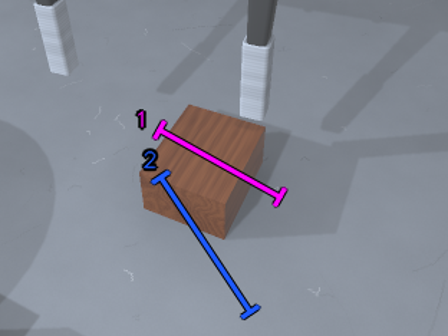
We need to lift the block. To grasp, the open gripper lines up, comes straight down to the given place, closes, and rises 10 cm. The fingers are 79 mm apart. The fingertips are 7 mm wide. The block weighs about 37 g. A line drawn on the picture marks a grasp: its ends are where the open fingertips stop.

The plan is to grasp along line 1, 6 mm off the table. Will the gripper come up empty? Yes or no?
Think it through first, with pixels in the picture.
Open fingertips: (159, 129) and (279, 197)
Way in: clear.
The fingers overlap it by 21 mm from their tips.
Width at the pads: 45 mm
Once gripped, the pads press on it about 10° from head-on.
Weight: about 37 g
Center of mass: (205, 167), 12 mm horizontally from the middle of where it's gripped
The pads can hold that.
Answer: No
